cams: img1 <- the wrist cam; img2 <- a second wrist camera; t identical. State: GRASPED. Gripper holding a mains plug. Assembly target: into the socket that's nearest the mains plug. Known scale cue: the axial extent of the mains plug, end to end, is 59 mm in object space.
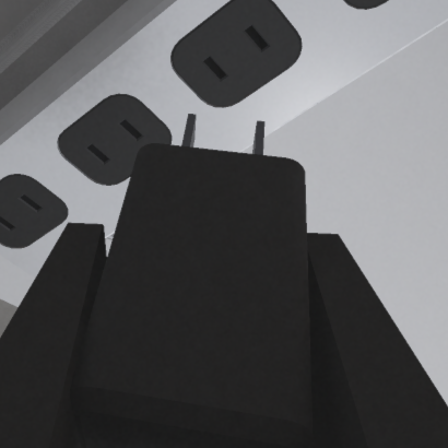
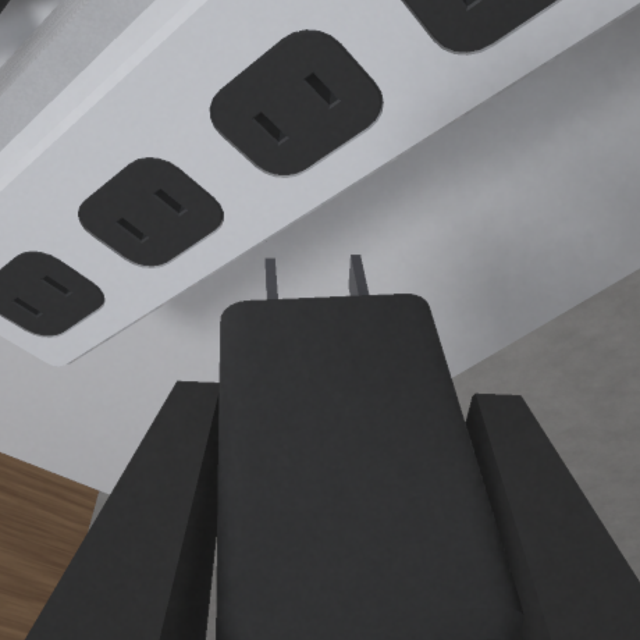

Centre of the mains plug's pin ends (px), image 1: (225, 128)
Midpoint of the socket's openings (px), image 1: (235, 54)
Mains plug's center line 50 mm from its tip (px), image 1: (192, 383)
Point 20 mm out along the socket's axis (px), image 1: (242, 96)
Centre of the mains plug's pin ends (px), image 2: (312, 270)
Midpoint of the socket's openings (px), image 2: (295, 110)
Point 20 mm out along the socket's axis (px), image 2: (286, 178)
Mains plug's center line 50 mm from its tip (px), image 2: (355, 591)
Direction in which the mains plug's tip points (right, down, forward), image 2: [-0.06, -0.66, 0.75]
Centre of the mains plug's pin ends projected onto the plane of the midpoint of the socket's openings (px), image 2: (323, 127)
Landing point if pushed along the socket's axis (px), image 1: (215, 40)

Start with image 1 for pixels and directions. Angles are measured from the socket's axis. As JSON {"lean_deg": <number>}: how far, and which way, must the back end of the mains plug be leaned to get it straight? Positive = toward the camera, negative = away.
{"lean_deg": 3.9}

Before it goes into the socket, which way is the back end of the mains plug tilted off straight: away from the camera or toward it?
The back end is tilted 3.9° away from the camera.

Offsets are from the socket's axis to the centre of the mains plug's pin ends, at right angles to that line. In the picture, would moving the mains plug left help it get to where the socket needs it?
No

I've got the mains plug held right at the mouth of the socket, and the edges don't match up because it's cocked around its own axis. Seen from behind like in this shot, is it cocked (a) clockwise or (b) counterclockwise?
a

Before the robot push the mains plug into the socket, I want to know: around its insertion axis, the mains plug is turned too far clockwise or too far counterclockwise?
Too far clockwise

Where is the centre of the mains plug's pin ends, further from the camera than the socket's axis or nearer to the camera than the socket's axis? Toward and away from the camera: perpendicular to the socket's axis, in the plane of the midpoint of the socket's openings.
Nearer

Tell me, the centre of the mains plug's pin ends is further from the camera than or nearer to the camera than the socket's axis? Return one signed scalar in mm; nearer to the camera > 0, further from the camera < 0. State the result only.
4.6

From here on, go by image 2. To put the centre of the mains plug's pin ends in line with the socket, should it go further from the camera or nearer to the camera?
Nearer
